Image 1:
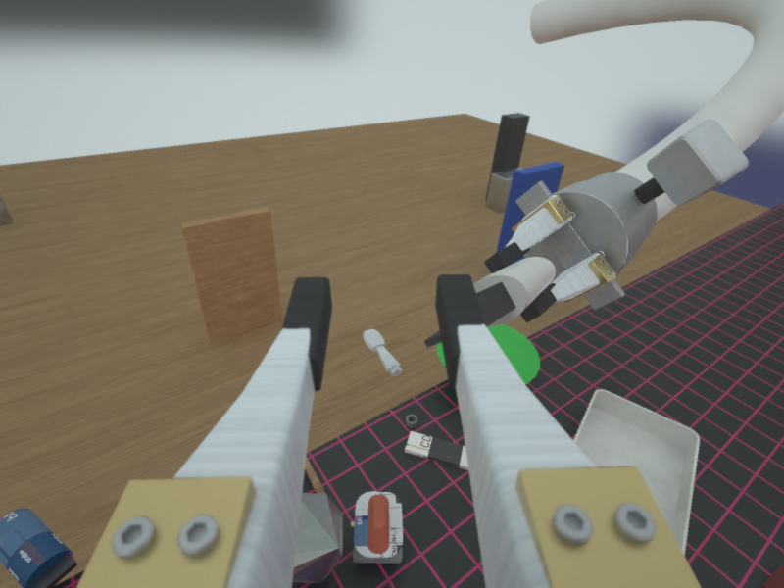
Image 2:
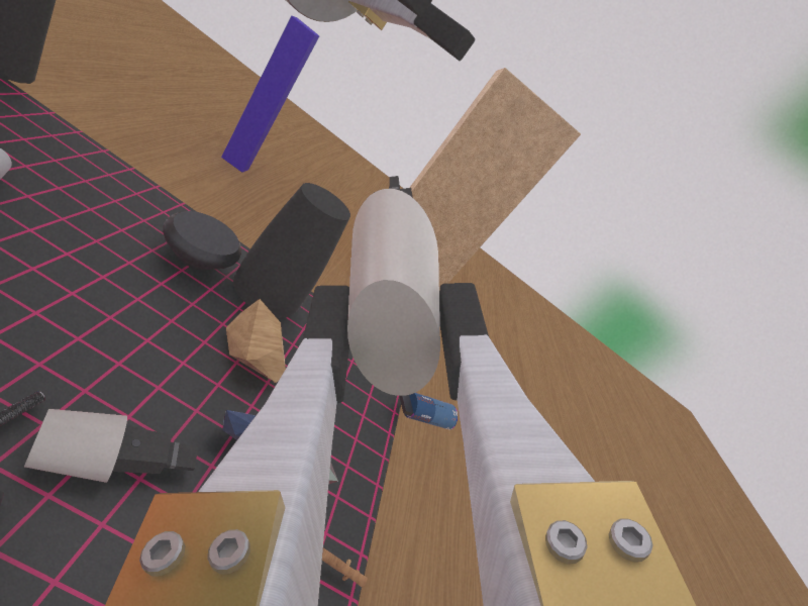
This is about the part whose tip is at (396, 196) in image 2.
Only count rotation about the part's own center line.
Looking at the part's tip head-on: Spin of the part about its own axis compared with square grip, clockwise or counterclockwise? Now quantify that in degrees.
6.7 deg clockwise

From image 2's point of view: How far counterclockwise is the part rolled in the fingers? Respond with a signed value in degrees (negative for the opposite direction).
6.7

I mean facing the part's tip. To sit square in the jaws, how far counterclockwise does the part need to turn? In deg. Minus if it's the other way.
6.7

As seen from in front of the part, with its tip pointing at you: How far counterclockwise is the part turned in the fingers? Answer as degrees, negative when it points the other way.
-6.7
